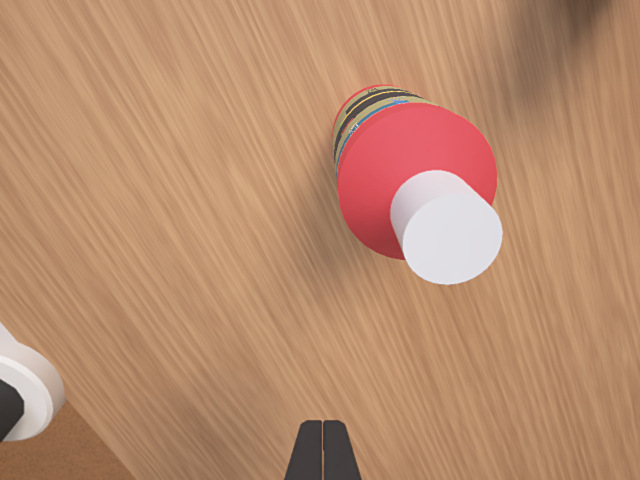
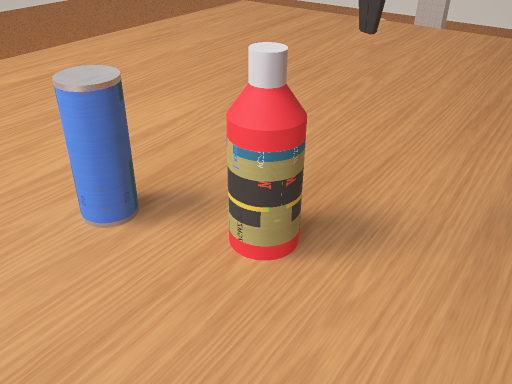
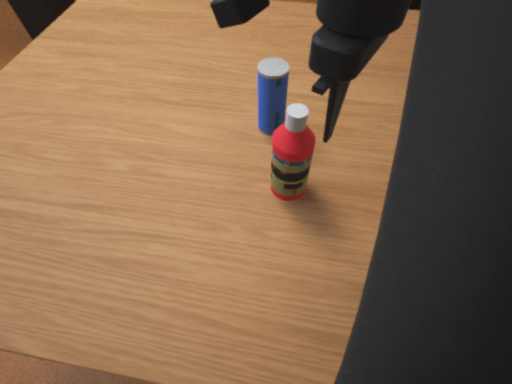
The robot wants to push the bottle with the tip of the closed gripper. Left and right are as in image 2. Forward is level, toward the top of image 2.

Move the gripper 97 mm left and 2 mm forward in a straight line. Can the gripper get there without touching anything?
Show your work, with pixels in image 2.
Path of the gripper's tip: [367, 32] to [228, 30]
Height above the table: 180 mm to 180 mm
Nothing is in the way.
Answer: Yes
